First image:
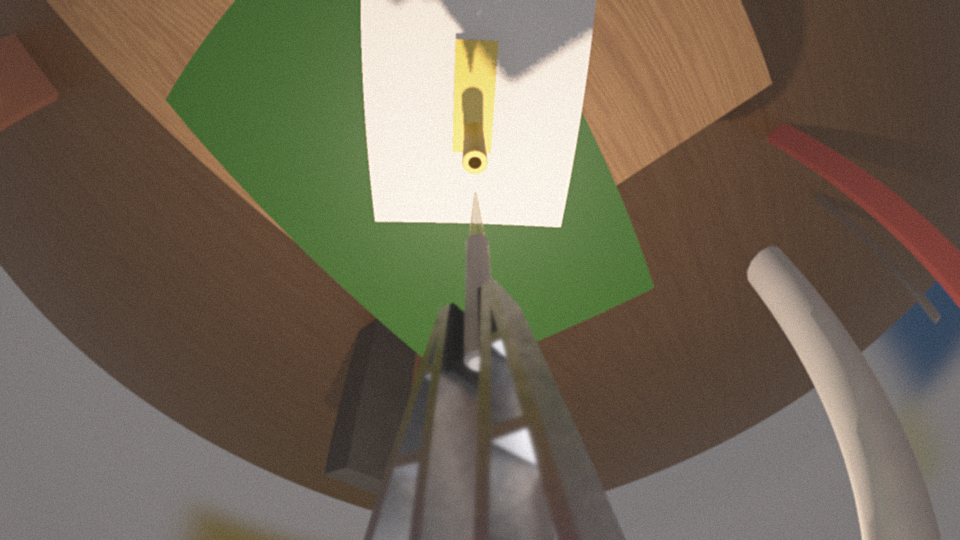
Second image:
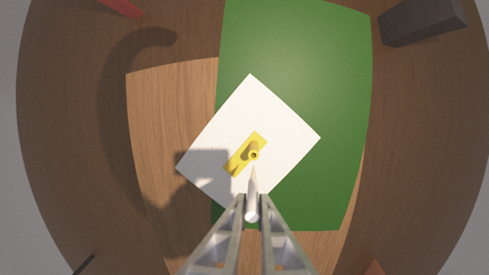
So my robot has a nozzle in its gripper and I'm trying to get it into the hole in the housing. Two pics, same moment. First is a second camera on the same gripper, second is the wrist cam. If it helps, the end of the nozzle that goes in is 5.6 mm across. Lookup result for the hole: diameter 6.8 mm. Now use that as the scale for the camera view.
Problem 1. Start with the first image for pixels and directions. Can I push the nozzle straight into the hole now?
Yes. It's lined up and straight, so guide it straight in.
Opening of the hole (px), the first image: (474, 162)
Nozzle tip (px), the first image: (475, 193)
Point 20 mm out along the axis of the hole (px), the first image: (475, 178)
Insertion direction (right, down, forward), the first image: [-0.01, -0.64, 0.77]
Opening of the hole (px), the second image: (253, 155)
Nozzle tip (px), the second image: (253, 165)
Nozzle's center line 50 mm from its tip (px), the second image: (252, 189)
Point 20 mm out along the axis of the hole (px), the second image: (253, 160)
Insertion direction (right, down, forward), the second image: [0.07, -0.21, 0.97]
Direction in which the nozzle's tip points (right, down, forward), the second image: [0.07, -0.21, 0.97]
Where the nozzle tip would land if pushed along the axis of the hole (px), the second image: (253, 155)
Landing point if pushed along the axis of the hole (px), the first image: (474, 163)
